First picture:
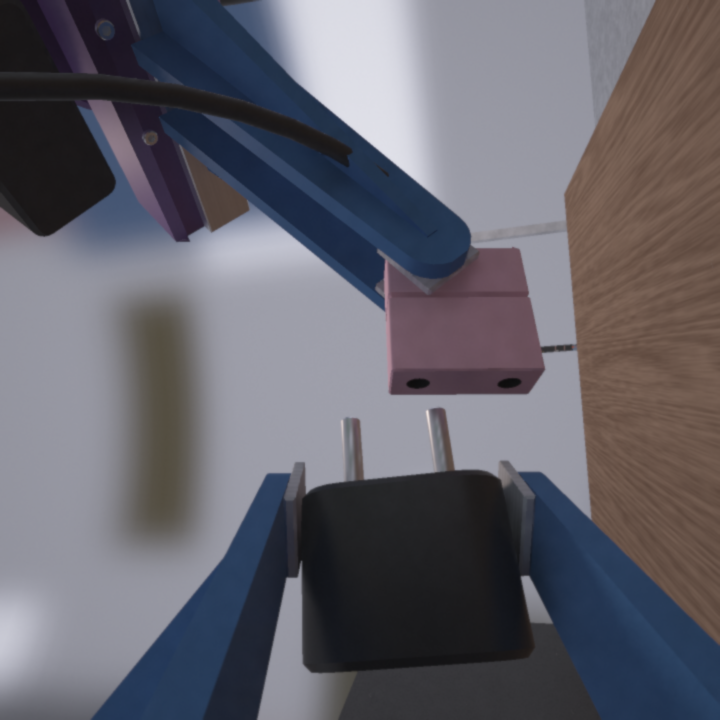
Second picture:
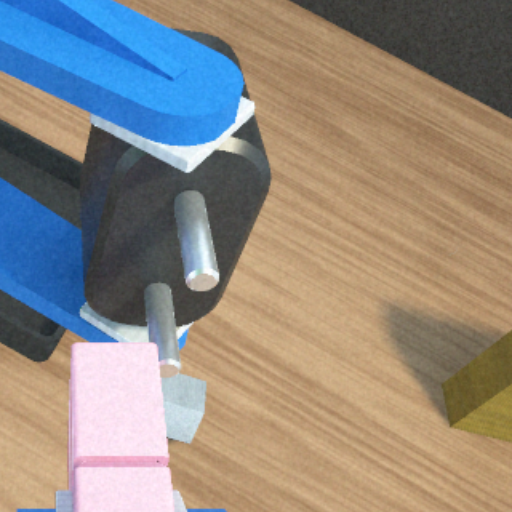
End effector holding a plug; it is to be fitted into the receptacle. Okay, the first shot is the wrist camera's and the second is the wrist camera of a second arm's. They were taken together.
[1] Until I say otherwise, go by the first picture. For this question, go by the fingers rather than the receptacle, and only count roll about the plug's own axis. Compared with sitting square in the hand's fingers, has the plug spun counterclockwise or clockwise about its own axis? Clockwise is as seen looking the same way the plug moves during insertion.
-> Counterclockwise

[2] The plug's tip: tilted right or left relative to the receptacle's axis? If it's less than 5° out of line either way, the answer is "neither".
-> neither

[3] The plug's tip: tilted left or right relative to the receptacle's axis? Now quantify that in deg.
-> Left, 3°

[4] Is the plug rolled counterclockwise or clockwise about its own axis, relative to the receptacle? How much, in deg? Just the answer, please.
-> Counterclockwise, 8°

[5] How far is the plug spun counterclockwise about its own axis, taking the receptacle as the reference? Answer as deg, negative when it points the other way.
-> 8

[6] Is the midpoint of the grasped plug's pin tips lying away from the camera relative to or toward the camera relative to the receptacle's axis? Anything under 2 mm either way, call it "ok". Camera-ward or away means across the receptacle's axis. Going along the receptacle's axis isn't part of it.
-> Away

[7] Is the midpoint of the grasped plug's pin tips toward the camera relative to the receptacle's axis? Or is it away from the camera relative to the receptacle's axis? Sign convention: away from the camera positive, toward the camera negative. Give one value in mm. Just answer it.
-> 7.7

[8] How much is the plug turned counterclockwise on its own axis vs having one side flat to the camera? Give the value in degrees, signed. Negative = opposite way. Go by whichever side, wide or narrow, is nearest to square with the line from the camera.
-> 2

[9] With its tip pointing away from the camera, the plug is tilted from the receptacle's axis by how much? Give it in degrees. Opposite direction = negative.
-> -1

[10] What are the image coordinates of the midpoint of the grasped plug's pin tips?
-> (392, 414)

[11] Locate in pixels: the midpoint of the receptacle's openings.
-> (463, 383)

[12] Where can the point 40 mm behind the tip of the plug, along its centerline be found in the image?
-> (413, 616)

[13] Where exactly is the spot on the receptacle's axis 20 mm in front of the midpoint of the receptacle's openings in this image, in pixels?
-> (475, 478)

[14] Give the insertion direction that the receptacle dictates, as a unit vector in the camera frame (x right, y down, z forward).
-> [-0.01, -0.87, 0.49]

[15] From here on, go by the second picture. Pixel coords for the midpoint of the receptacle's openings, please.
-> (107, 401)

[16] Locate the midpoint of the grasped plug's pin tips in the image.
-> (183, 329)

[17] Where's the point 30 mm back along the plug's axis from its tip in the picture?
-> (163, 192)

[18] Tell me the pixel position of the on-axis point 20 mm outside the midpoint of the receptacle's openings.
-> (102, 300)

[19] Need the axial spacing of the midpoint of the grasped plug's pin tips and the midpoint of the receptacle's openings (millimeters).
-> 2.7 mm

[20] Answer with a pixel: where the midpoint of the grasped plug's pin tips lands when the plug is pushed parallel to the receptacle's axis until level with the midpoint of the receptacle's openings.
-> (186, 345)

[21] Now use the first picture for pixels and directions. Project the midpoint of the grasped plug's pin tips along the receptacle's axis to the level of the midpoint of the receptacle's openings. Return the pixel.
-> (392, 403)
